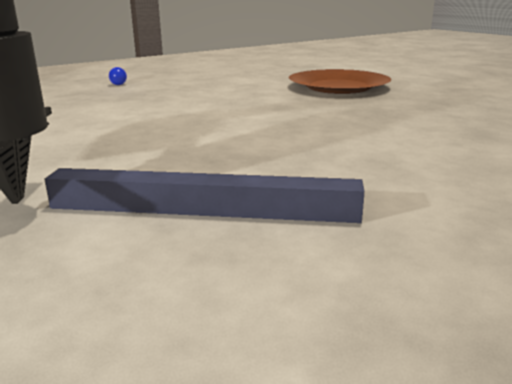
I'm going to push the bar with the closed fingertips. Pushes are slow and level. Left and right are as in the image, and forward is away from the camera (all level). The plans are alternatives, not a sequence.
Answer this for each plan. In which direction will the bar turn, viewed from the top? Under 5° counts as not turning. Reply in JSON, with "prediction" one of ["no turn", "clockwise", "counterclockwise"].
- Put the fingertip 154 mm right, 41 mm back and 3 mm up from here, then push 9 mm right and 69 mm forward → {"prediction": "counterclockwise"}
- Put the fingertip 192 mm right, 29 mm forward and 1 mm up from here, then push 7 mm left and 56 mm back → {"prediction": "clockwise"}
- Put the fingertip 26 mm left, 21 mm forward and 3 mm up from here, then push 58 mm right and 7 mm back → {"prediction": "no turn"}
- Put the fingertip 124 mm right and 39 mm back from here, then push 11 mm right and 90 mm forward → {"prediction": "clockwise"}
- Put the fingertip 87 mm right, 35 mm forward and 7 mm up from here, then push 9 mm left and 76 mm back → {"prediction": "counterclockwise"}
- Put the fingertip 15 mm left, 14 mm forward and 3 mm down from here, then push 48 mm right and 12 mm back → {"prediction": "no turn"}
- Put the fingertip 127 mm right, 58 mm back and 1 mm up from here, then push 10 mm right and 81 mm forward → {"prediction": "counterclockwise"}
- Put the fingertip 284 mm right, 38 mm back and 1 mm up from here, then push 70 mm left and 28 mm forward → {"prediction": "no turn"}
